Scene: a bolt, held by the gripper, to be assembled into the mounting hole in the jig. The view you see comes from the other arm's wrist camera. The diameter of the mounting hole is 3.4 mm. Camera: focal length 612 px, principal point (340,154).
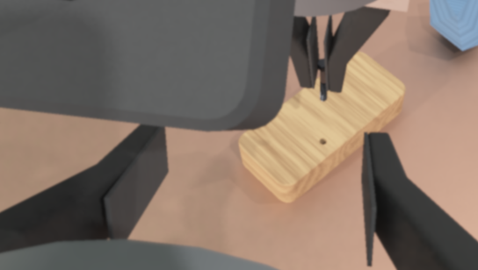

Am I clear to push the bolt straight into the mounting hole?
Yes. It's lined up and straight, so push it straight in.
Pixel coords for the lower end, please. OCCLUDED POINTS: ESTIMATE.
(323,98)
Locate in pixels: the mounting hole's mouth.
(323,141)
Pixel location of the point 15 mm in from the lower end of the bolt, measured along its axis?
(323,75)
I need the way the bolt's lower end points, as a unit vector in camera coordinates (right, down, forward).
[-0.03, 0.52, 0.85]
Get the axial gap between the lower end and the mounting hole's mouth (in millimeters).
32
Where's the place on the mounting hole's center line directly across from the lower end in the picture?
(323,98)
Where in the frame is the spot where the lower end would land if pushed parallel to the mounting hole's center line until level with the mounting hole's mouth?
(323,141)
